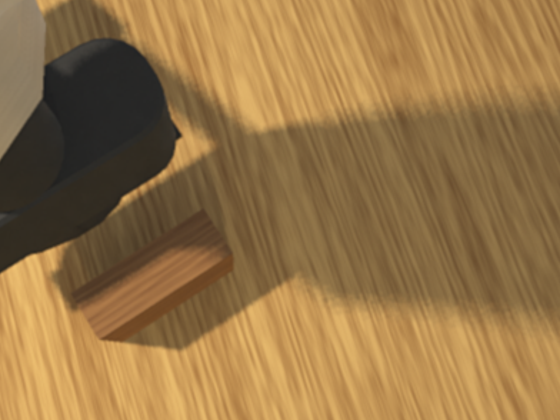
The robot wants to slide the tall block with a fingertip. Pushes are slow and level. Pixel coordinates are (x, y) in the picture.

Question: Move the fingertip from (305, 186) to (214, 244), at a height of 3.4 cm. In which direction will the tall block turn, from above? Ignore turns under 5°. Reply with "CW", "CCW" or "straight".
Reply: straight
